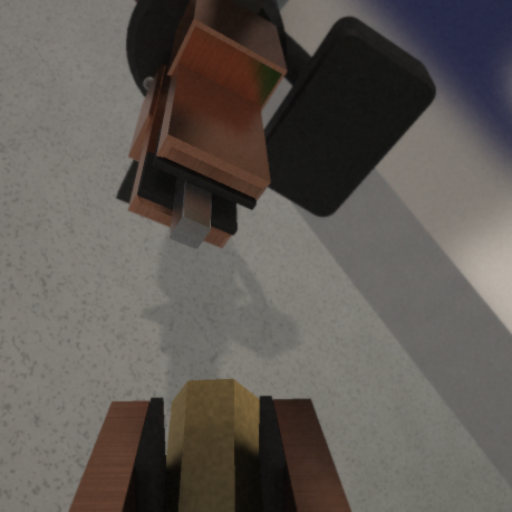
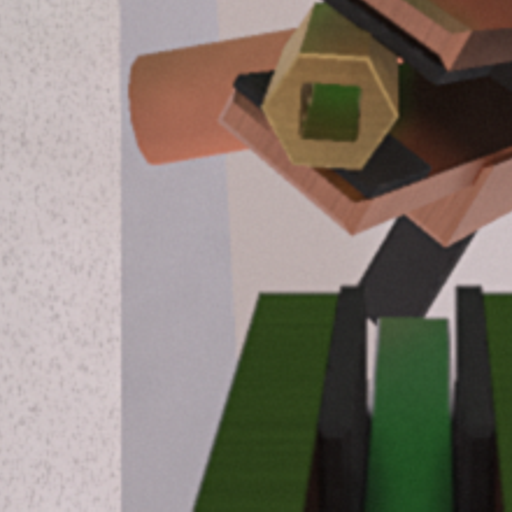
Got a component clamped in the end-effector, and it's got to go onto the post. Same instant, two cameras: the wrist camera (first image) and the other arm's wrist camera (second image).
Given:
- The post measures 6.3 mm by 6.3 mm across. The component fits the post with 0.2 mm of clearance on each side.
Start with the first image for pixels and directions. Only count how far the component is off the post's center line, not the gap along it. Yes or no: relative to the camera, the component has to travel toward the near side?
Yes

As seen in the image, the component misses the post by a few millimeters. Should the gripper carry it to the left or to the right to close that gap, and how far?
To the left, 6 mm

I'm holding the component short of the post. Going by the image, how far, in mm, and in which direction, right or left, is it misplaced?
6 mm, right

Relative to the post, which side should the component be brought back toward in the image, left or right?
Left

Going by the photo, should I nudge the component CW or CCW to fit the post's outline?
Nudge it 4° CW.
